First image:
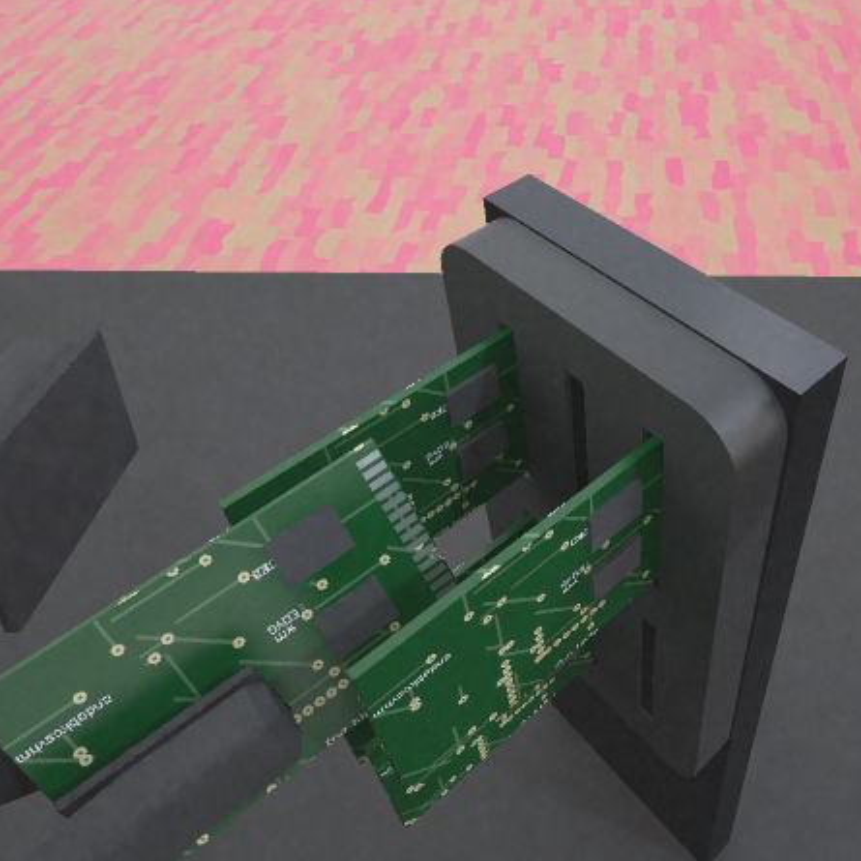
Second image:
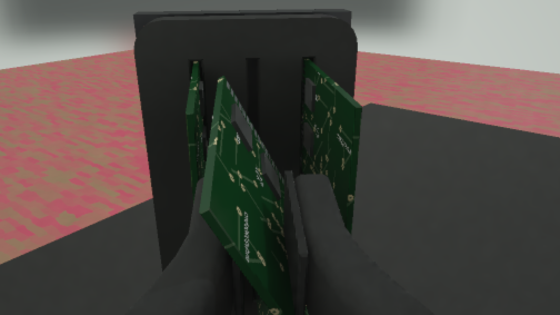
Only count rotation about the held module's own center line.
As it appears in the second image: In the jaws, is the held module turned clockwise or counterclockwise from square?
counterclockwise
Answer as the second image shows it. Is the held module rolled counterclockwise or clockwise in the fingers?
counterclockwise
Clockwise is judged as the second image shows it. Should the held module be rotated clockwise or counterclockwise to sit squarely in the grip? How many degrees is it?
clockwise, 27 degrees
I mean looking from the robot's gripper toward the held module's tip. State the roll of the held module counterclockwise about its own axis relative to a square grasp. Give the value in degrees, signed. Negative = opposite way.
+27
